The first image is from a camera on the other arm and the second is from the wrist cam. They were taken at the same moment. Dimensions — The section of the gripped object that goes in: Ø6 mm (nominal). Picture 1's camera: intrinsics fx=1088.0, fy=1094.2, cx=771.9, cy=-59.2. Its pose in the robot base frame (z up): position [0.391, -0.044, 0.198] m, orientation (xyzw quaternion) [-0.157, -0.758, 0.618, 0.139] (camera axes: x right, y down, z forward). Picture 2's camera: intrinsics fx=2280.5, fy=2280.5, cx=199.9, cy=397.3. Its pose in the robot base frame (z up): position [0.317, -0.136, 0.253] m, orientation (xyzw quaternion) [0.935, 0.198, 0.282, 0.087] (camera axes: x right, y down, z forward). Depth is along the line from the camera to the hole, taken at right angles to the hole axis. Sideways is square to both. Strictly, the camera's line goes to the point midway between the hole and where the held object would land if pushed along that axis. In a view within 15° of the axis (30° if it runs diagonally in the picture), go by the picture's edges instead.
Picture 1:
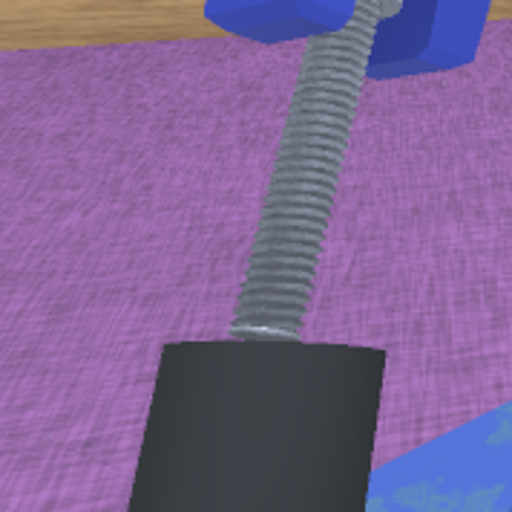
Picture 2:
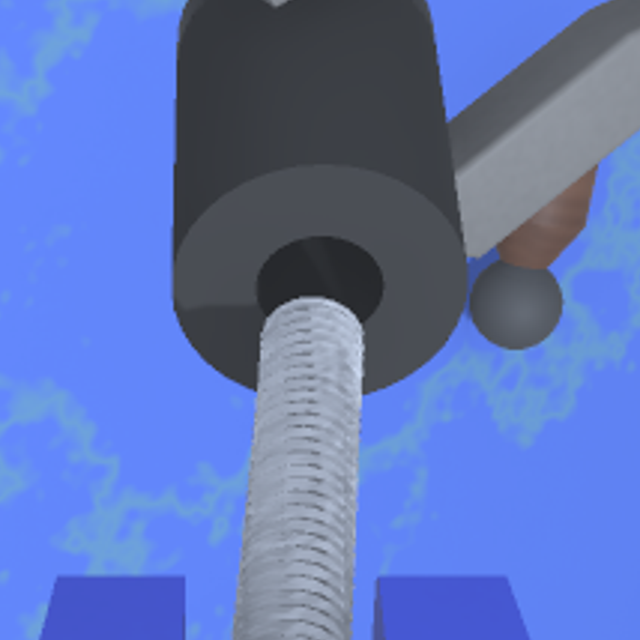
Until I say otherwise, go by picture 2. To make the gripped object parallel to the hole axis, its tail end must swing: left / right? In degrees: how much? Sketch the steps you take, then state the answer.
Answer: Tip at (313, 335)
20 mm back along its center line: (296, 575)
If it were straight, that would be at (326, 580)
The difference has a component of 30.3 px left
At about 19.72 px/mm, that's 30.3 / 19.72 = 1.5 mm
Its tail end leans asin(1.5 / 20) = 4° that way, so its tip points right
=> 4 degrees right
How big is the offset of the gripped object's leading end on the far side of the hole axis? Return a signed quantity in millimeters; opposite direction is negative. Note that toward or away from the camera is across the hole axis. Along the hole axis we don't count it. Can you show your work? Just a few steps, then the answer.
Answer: Picture 2: tip at (313, 335), hole at (319, 288)
Picture 1: tip at (263, 338), hole at (278, 349)
Let g be the gap along the axis, d the offset away from picture 2's camera, and s the offset to the right in picture 2
s ≈ -0.5 mm
In picture 2 it looks 2.7 mm out along the axis: 0.61 g + 0.8 d = 2.7
In picture 1 it looks 0.9 mm out along the axis: 1.0 g - 0.05 d + 0.04 s = 0.9
Solving: g = 1.0 mm, d = 2.6 mm
=> 2.6
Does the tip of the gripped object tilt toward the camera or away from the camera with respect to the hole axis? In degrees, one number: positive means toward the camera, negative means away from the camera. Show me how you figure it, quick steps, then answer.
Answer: Tip at (313, 335)
20 mm back along its center line: (296, 575)
If it were straight, that would be at (326, 580)
The difference has a component of 5.7 px toward the camera
At about 14.11 px/mm, that's 5.7 / 14.11 = 0.4 mm
Its tail end leans asin(0.4 / 20) = 1° that way, so its tip points away from the camera
=> -1
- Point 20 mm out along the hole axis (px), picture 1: (321, 111)
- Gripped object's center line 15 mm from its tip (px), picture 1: (309, 163)
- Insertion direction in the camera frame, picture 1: [0.00, 0.91, -0.42]
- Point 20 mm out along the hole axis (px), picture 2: (333, 528)
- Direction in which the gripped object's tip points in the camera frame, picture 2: [0.08, -0.63, 0.77]
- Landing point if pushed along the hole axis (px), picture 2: (313, 324)
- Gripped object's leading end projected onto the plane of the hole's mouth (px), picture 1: (261, 351)
